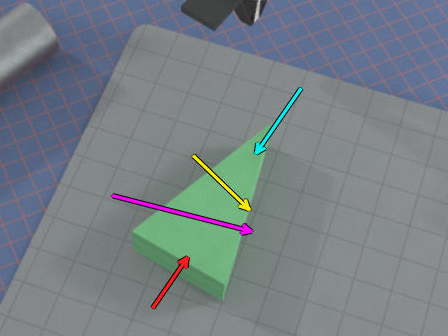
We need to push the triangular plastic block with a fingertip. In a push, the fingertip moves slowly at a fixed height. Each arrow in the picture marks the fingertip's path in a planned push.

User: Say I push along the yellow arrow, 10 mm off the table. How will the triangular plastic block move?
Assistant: It slides, and turns clockwise by about 35° (seen from above).
